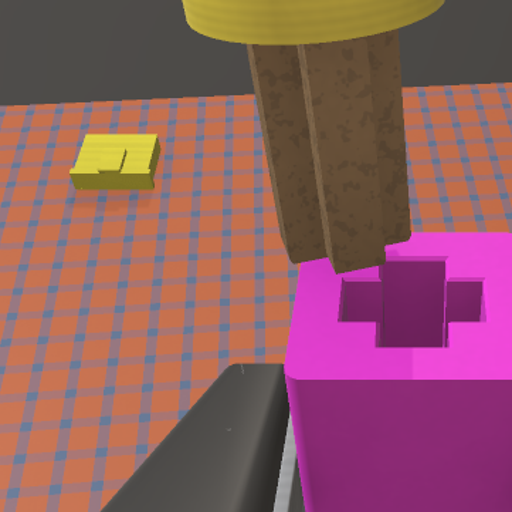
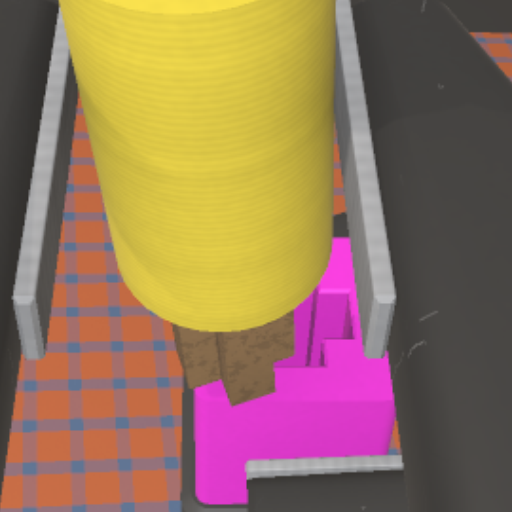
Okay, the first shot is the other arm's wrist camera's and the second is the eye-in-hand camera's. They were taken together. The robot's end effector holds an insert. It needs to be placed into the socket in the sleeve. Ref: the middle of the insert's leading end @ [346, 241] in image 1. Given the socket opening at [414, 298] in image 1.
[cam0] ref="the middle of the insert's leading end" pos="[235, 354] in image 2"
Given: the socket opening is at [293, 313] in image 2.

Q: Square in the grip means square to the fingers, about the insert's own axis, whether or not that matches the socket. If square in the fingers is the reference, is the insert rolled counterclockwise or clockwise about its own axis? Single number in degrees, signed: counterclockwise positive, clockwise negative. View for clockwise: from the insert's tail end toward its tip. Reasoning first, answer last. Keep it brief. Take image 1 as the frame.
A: Across its tip, its midline runs from [289, 252] to [401, 230]
Square in the fingers, that would run from [288, 244] to [403, 238]
So it's rolled about 17° counterclockwise
So: 17
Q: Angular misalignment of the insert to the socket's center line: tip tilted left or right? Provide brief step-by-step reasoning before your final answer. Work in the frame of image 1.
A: Tip at [346, 241]
10 mm back along its center line: [331, 118]
If it were straight, that would be at [337, 122]
The difference has a component of 7.1 px left
At about 13.77 px/mm, that's 7.1 / 13.77 = 0.5 mm
Its tail end leans asin(0.5 / 10) = 3° that way, so its tip points right
So: right
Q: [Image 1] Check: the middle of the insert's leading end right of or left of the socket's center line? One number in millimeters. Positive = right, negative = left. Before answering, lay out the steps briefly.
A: Tip at [346, 241], socket at [414, 298]
Gap along the axis ≈ 1.6 mm
Pushed straight in, it lands at [347, 257]
Its miss has a component of 65.3 px left
Scale that way ≈ 12.48 px/mm
Offset = 65.3 / 12.48 = 5.2 mm
So: -5.2
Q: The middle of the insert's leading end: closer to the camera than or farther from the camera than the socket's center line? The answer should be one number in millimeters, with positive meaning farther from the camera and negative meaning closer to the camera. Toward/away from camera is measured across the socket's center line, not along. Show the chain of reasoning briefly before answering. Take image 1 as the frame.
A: Image 1: tip at [346, 241], socket at [414, 298]
Image 2: tip at [235, 354], socket at [293, 313]
Let g be the gap along the axis, d the offset away from image 1's camera, and s the offset to the right in image 1
s ≈ -5.2 mm
In image 1 it looks 4.6 mm out along the axis: 0.8 g + 0.6 d + 0.03 s = 4.6
In image 2 it looks -4.8 mm across the axis (right is positive): -0.98 d - 0.18 s = -4.8
Solving: g = 1.6 mm, d = 5.9 mm
So: 5.9
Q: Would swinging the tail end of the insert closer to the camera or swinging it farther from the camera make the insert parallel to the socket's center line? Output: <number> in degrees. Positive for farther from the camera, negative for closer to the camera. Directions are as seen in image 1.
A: -4
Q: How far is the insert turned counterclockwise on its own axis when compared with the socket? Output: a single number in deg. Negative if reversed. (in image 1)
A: 17
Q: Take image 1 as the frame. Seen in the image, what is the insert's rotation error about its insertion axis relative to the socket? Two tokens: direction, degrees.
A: anticlockwise 17
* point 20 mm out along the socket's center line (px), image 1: [414, 31]
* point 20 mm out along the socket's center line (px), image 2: [306, 168]
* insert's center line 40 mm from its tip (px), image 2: [202, 27]
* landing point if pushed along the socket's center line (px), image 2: [235, 364]
